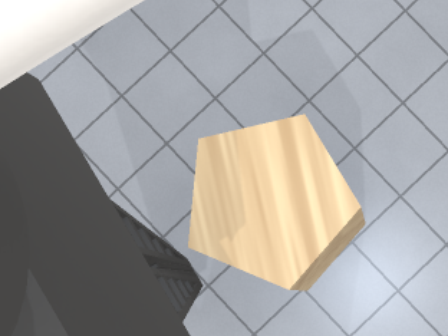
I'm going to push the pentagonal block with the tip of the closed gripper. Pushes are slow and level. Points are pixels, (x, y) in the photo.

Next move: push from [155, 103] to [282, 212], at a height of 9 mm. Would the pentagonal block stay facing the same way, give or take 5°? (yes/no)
yes
